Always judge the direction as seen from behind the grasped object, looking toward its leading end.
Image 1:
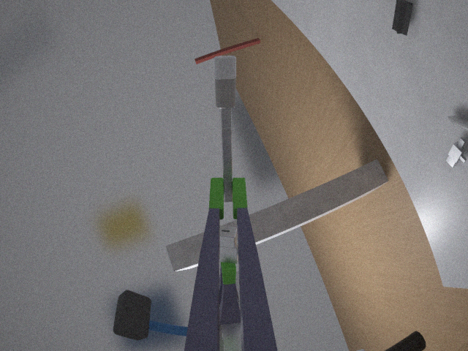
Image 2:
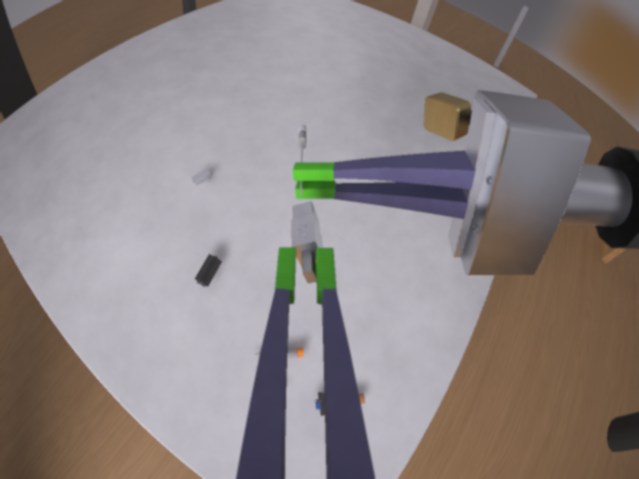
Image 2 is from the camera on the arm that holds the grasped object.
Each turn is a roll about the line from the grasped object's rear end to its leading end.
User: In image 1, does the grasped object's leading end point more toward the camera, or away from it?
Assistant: Toward

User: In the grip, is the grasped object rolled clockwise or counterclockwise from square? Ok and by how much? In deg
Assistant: Counterclockwise, 17°
